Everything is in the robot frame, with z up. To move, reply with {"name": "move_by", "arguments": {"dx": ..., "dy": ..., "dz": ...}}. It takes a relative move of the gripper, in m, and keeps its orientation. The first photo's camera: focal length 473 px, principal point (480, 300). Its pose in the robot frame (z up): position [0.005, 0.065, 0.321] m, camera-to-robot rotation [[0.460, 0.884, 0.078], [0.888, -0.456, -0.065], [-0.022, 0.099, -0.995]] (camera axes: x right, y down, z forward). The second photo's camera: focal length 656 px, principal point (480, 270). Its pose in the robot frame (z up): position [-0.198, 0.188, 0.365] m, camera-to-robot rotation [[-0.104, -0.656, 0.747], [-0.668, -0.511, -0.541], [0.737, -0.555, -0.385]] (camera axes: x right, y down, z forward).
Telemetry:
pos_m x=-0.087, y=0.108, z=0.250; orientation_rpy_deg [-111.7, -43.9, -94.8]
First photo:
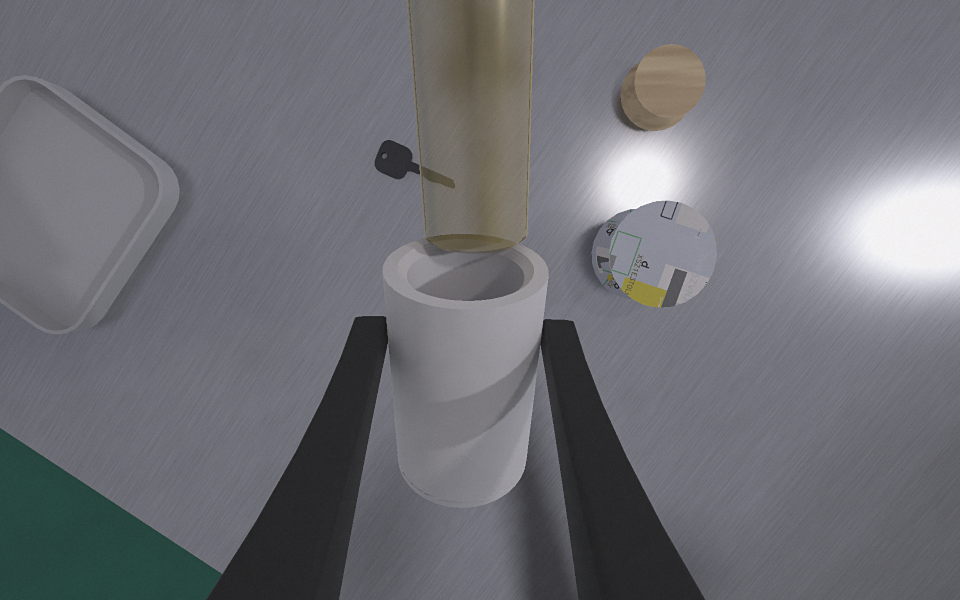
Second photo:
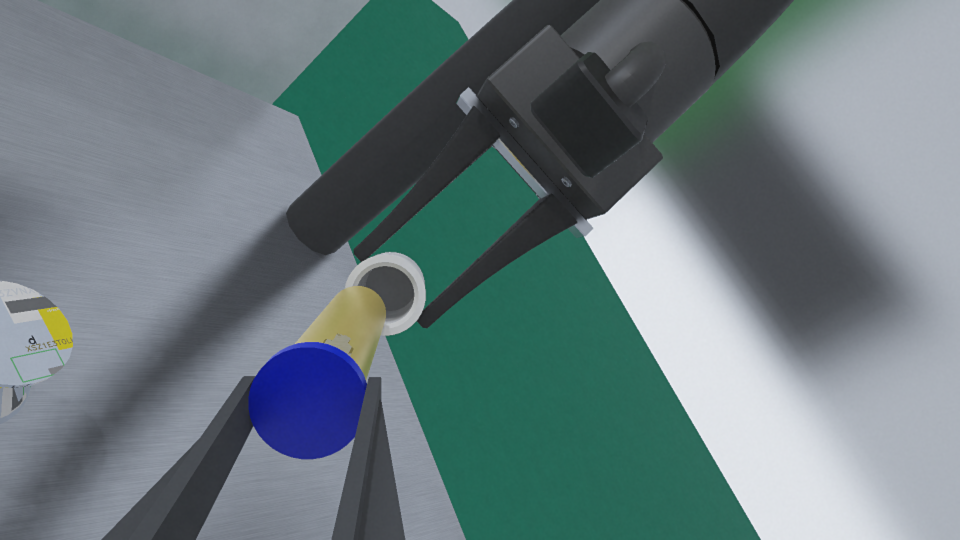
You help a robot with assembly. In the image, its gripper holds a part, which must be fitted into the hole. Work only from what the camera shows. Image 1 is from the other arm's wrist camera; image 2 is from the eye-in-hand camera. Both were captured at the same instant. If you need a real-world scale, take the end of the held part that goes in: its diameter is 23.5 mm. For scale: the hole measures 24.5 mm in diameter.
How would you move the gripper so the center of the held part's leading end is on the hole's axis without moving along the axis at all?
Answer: {"name": "move_by", "arguments": {"dx": 0.004, "dy": -0.004, "dz": 0.012}}
